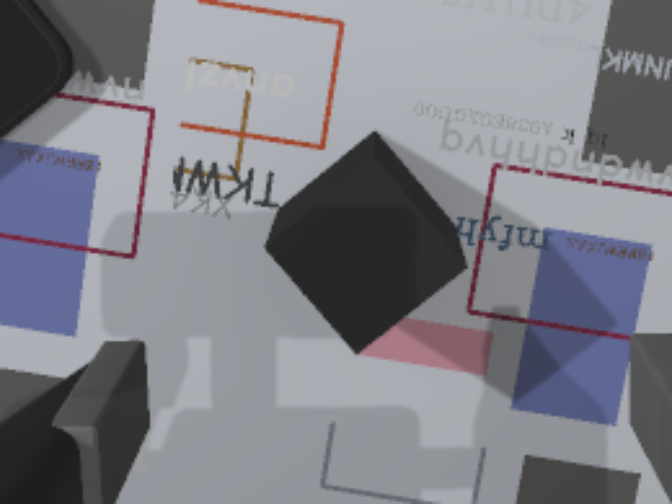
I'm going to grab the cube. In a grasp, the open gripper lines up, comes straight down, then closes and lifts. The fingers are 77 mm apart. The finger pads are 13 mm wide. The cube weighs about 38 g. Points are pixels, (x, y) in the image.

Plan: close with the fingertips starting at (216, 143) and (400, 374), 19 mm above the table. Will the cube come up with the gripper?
Yes
